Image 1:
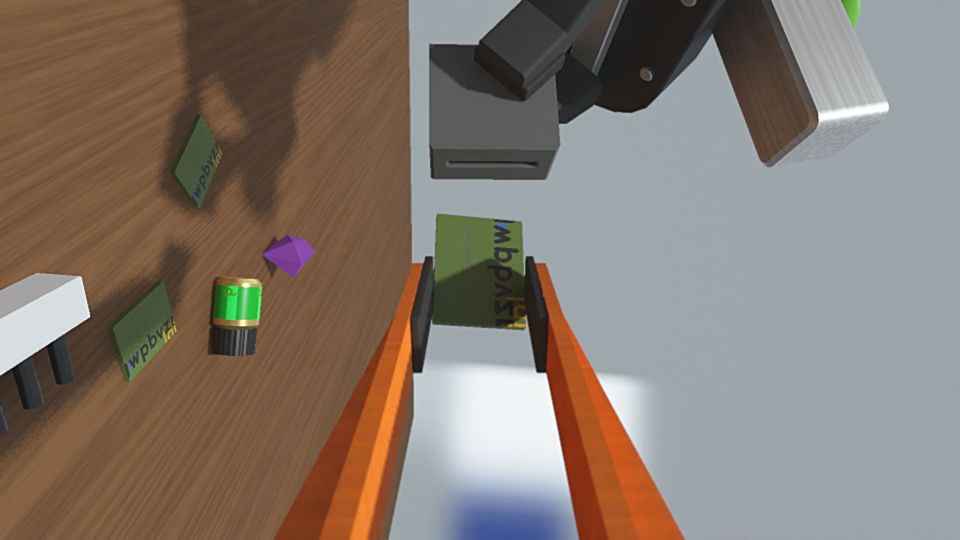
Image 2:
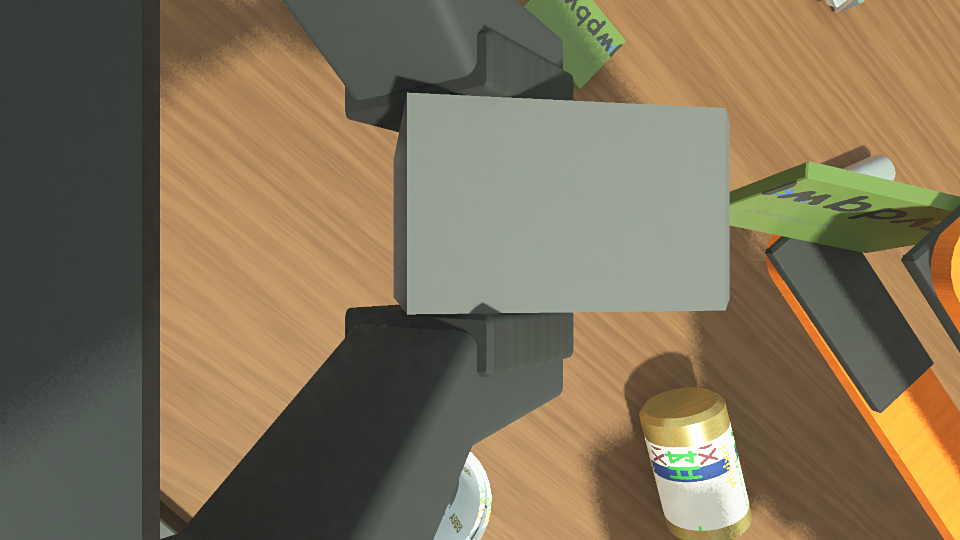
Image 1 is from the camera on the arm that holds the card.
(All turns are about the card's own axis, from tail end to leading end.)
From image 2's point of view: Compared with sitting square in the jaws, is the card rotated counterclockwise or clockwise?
Counterclockwise
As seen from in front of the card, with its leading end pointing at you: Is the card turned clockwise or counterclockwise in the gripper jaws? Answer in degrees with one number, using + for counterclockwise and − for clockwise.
+10
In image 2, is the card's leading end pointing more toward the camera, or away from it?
Toward
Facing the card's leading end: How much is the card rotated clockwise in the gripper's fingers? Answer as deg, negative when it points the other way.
-10
